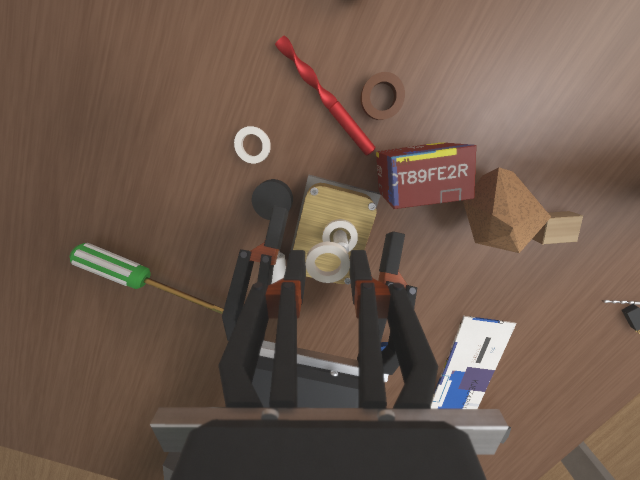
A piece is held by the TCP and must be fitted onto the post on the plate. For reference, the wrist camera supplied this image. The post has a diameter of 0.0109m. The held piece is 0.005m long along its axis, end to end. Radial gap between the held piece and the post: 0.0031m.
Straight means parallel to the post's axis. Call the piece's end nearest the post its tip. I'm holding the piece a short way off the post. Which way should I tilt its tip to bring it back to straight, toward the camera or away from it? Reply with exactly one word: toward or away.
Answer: away
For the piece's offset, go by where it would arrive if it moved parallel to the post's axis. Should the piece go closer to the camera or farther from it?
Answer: Farther
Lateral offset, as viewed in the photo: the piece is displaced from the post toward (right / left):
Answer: Left
